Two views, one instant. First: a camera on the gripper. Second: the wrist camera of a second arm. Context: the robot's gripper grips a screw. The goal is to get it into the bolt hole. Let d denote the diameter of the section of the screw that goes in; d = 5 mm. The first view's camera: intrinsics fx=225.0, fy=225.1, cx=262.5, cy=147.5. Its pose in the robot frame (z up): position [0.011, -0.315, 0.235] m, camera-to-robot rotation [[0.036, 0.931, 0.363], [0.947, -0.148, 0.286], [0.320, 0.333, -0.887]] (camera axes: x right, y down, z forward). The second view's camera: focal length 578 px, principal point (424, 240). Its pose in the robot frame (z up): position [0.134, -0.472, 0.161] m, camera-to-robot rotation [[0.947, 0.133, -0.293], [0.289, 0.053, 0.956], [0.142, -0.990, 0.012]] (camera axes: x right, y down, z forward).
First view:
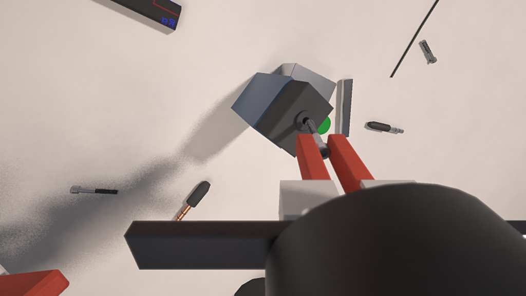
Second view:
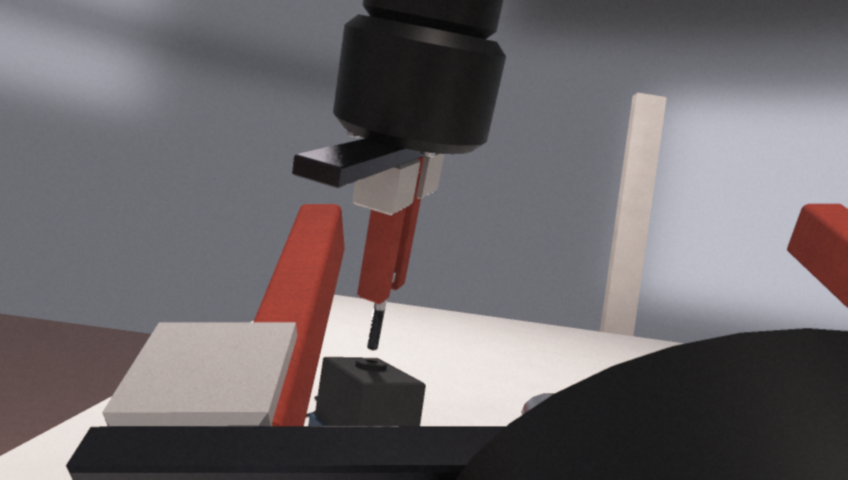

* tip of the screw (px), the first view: (309, 122)
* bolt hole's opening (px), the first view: (306, 121)
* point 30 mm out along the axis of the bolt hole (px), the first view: (334, 134)
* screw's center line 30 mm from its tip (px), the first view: (320, 146)
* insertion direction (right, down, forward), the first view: [-0.32, -0.33, 0.89]
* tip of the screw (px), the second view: (372, 347)
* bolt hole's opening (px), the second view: (371, 361)
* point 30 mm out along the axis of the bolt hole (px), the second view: (382, 290)
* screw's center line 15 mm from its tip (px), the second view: (378, 316)
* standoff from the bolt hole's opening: 5.8 mm
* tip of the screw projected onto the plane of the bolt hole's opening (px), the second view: (370, 361)
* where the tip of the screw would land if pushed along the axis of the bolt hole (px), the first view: (304, 120)

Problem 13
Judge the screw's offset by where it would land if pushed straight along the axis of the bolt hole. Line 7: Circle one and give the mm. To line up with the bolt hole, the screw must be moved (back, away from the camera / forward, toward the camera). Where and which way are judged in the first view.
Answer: Back, away from the camera, 0.8 mm

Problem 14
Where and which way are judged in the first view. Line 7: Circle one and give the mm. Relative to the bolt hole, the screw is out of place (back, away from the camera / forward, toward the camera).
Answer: Forward, toward the camera, 0.8 mm

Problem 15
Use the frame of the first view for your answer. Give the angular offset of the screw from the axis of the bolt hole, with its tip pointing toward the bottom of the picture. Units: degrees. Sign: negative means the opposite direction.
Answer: -17

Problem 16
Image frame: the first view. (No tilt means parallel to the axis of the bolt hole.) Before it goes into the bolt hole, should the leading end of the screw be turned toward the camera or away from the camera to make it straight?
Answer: toward

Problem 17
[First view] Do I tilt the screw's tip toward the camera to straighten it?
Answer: Yes.
